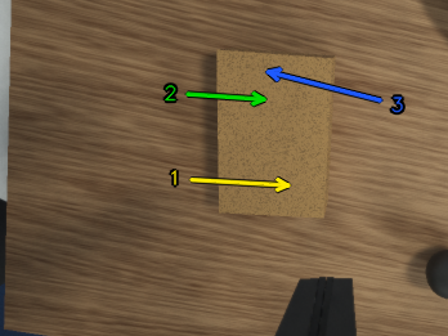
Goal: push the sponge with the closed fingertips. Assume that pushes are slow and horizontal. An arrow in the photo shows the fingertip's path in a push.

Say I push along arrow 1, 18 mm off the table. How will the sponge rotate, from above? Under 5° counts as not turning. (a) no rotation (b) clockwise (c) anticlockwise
c
